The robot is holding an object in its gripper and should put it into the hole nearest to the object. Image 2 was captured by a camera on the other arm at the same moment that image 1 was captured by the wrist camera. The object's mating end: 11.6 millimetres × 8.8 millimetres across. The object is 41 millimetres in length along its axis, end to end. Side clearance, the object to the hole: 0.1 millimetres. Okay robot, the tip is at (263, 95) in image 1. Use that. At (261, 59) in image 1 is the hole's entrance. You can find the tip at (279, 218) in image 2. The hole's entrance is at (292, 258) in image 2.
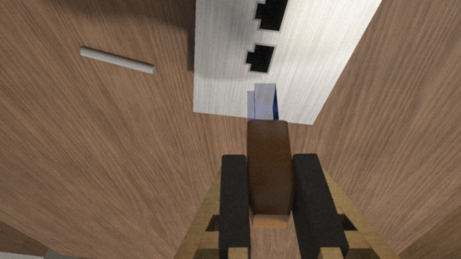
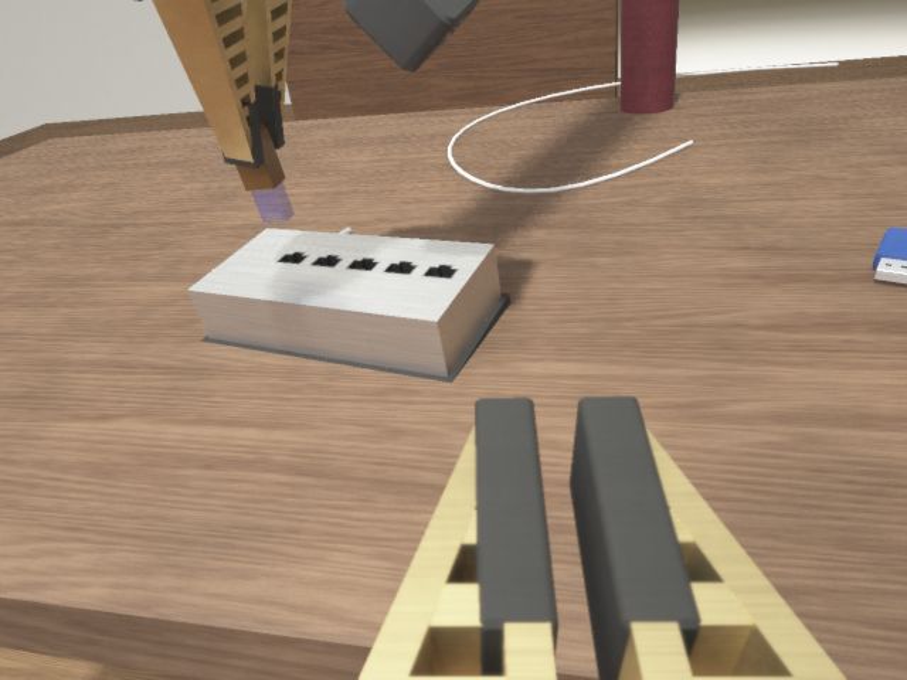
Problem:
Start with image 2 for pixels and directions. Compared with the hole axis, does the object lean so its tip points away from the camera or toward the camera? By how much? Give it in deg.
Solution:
Toward, 2 deg
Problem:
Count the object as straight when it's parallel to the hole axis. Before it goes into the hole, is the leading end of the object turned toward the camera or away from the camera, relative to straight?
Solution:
toward
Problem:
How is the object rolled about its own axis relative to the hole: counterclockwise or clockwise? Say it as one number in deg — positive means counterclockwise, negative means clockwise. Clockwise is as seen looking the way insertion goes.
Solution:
9
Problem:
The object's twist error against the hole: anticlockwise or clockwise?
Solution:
The twist error is anticlockwise.
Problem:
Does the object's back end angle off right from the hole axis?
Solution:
No
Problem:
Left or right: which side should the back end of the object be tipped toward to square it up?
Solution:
Right
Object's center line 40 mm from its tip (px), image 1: (270, 217)
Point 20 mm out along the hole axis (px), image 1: (263, 97)
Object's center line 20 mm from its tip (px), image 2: (261, 173)
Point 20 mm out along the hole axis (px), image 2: (278, 217)
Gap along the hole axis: 19 mm
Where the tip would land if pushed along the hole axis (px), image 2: (292, 258)
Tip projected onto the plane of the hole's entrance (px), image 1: (261, 59)
